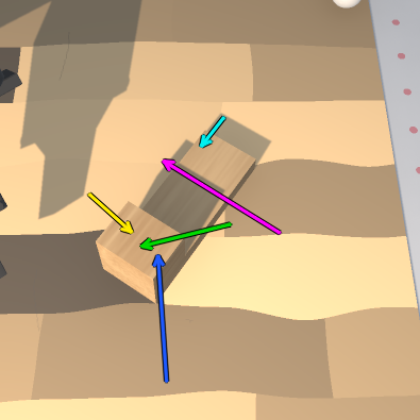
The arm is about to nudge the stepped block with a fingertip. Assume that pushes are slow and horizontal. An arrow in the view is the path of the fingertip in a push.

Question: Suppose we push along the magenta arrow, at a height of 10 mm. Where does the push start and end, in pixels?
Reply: From [279, 232] to [164, 161]

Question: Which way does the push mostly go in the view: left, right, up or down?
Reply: left

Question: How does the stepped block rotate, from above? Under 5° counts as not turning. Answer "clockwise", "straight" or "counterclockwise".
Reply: counterclockwise
